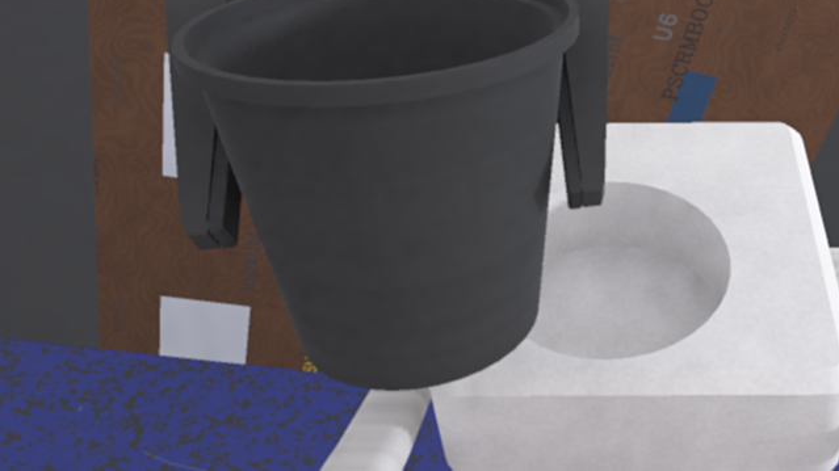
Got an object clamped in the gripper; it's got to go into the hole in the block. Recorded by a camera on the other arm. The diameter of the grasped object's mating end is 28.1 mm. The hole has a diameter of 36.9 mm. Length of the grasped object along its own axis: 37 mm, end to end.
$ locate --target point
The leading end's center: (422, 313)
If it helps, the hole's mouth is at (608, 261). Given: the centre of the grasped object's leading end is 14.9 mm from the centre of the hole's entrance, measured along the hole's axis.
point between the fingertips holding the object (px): (402, 219)
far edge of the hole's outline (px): (591, 183)
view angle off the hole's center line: 44 degrees
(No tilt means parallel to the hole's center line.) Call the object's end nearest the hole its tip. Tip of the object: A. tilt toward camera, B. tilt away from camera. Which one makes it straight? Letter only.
B
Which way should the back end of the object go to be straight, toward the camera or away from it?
Toward the camera, by 13°.
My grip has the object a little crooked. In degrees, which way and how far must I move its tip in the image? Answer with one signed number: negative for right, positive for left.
-2°
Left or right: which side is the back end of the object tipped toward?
Right
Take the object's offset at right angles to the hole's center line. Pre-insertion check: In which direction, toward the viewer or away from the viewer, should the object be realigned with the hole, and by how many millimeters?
Away from the viewer, 19 mm
